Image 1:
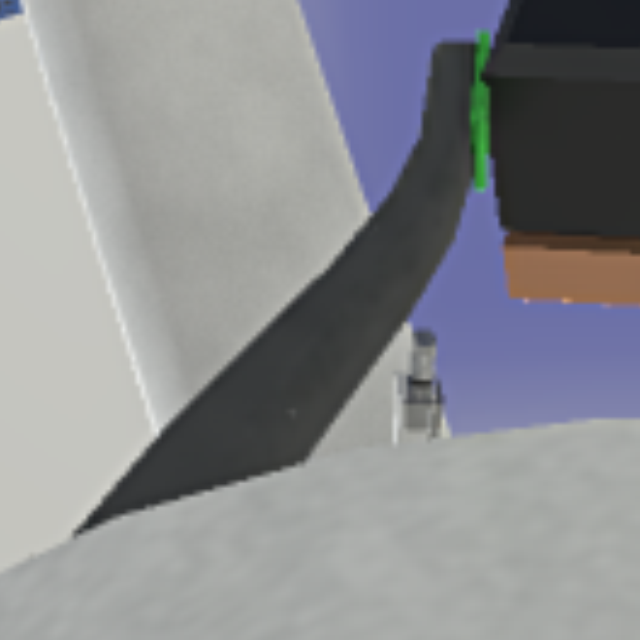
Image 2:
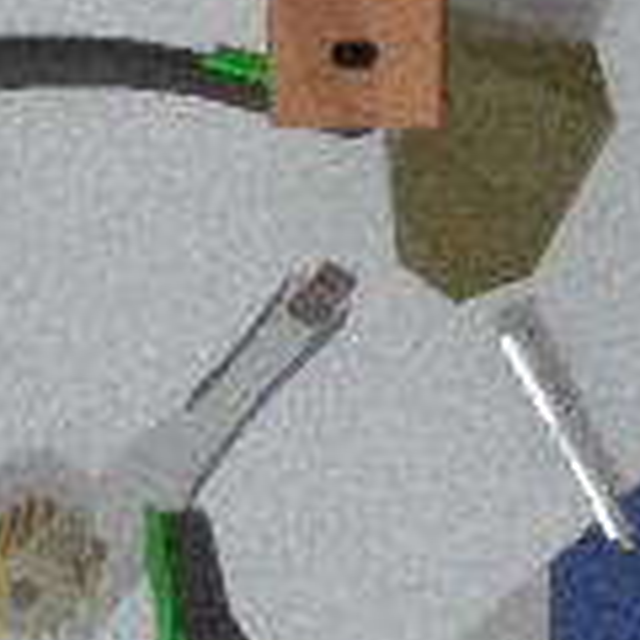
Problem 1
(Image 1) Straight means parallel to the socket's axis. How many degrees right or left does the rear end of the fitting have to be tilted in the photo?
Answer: 12° right.
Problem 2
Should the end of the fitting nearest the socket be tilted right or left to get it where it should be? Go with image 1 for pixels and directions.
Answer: left
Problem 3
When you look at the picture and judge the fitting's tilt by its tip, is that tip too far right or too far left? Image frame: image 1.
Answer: The tip is too far right.
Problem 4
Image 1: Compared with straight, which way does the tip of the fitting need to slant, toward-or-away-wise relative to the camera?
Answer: Toward the camera
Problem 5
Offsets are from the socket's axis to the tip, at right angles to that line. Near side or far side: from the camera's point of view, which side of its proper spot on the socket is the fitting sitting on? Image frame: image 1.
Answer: Far side
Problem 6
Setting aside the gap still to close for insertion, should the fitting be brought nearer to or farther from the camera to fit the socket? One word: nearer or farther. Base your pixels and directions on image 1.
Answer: nearer
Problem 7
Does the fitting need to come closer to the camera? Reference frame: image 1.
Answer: Yes.
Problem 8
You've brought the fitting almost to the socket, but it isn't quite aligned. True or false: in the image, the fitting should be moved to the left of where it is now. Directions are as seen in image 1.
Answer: False
